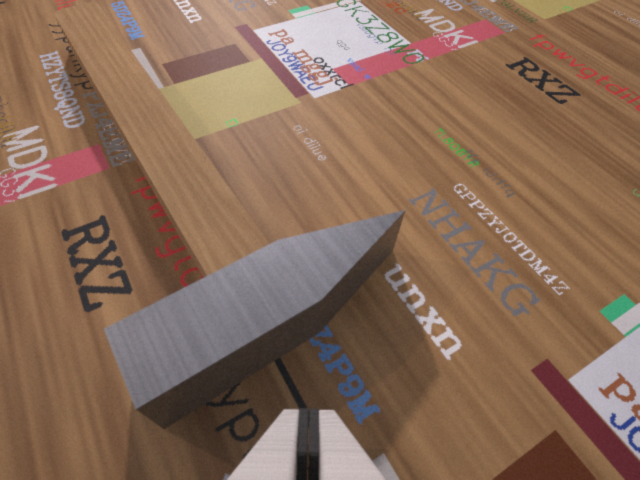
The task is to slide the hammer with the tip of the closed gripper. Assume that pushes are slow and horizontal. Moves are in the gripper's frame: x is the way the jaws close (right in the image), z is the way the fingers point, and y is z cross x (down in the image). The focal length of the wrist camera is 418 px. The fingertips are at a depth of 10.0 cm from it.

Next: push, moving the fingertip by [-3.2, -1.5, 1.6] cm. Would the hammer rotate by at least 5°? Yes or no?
Yes
